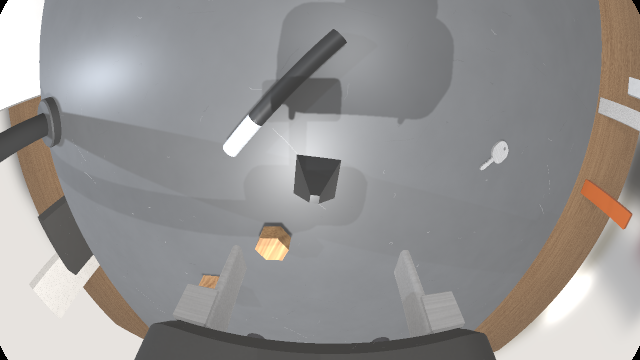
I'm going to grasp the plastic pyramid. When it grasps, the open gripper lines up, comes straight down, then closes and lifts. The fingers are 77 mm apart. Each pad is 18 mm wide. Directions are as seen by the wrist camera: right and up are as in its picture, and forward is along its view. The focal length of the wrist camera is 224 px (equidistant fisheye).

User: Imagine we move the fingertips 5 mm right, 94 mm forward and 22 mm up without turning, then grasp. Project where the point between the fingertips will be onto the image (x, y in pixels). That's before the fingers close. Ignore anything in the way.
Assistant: (326, 200)

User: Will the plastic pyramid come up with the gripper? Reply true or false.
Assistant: true

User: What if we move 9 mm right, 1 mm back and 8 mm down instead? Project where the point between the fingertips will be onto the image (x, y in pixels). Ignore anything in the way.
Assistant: (339, 278)

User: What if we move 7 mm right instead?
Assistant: (335, 262)

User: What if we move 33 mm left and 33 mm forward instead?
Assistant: (269, 242)

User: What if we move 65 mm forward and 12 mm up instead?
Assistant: (320, 217)
